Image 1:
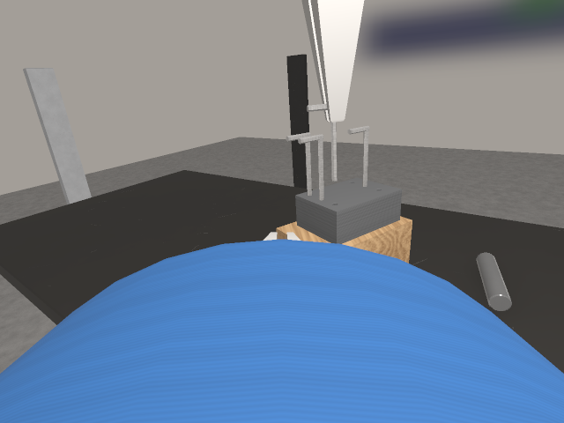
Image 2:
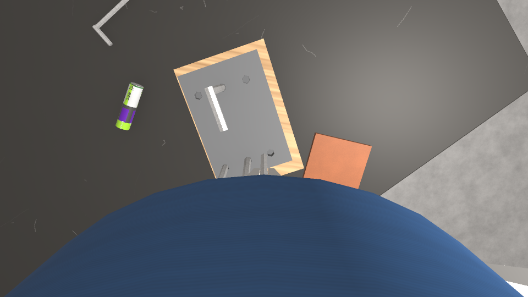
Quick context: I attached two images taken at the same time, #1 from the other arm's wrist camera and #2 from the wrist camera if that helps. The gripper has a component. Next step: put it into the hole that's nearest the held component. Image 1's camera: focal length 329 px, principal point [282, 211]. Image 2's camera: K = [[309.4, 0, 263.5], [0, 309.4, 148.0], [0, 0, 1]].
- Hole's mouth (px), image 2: [270, 153]
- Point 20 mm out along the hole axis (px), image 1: [334, 181]
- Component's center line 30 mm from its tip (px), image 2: [263, 170]
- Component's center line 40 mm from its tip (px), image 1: [333, 133]
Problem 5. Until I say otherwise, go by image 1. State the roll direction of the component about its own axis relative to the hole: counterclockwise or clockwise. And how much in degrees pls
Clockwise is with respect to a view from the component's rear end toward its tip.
Unclear from this view: probably between 27.0° clockwise and 10.0° counterclockwise. I'd look again from closer, or from another side.
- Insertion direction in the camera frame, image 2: [-0.02, -0.23, 0.97]
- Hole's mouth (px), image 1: [334, 204]
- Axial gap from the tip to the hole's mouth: 1.92 cm
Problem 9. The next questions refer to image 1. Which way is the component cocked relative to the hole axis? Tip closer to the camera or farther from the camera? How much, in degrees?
Closer, 1.2°
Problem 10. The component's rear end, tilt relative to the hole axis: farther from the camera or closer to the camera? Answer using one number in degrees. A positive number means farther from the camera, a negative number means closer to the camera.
1.2
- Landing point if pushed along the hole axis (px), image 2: [263, 149]
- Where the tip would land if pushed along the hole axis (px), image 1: [334, 201]
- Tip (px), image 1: [334, 180]
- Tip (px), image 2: [263, 156]
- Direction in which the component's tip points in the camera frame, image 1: [0.08, 0.93, 0.35]
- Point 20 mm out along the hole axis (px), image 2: [271, 160]
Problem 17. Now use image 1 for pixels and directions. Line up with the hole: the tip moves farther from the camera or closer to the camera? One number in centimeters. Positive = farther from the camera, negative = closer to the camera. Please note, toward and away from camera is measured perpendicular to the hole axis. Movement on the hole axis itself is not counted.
-0.57
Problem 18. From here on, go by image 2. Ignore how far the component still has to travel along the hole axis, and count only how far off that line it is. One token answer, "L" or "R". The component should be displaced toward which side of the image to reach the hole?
R
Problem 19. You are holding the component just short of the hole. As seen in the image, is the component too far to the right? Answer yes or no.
No
